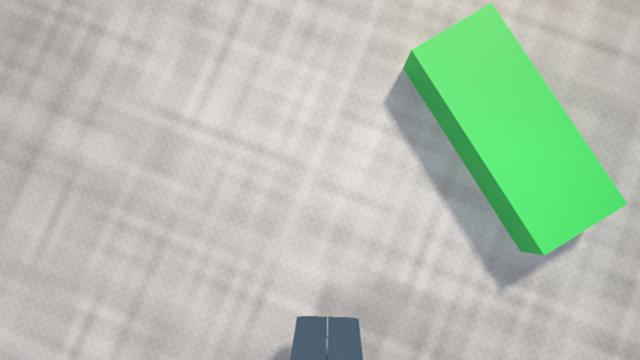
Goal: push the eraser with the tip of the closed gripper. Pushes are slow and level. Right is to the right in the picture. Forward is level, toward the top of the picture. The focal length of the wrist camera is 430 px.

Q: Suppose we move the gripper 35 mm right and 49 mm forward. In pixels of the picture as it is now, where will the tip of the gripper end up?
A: (481, 115)

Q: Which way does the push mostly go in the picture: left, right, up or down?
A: up

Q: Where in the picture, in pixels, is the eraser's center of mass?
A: (506, 130)

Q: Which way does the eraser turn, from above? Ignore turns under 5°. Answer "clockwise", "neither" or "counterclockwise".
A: clockwise
